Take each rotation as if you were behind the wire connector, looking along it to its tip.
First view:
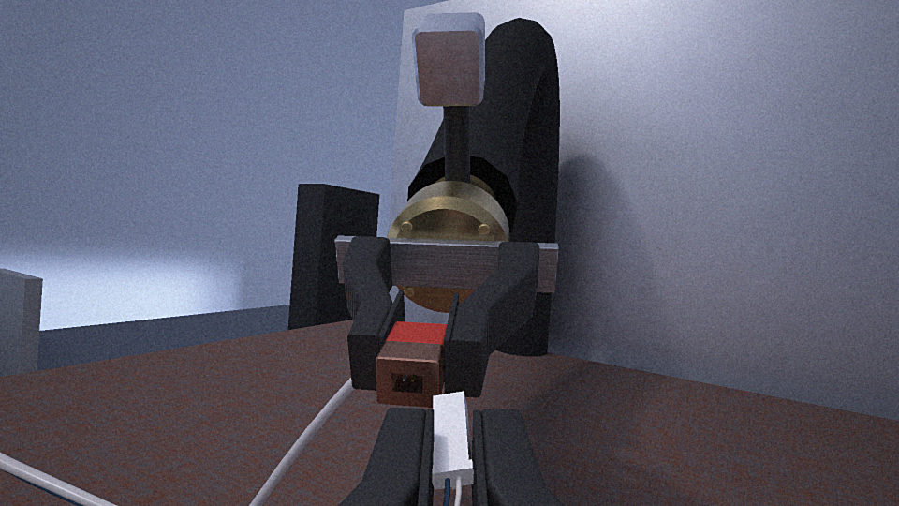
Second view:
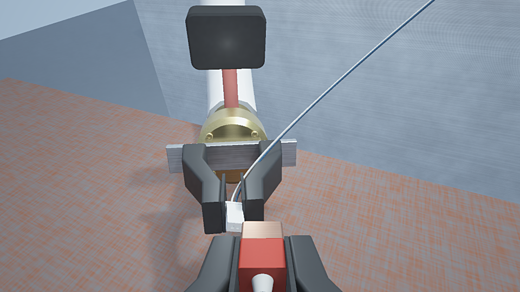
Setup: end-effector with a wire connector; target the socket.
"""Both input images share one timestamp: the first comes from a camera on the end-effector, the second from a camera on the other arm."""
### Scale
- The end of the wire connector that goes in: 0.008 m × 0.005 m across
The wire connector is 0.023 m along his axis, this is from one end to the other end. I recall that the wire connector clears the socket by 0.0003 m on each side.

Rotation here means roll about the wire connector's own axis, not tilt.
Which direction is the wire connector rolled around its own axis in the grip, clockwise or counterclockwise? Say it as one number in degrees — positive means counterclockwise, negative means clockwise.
11

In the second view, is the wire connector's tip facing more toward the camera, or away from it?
toward
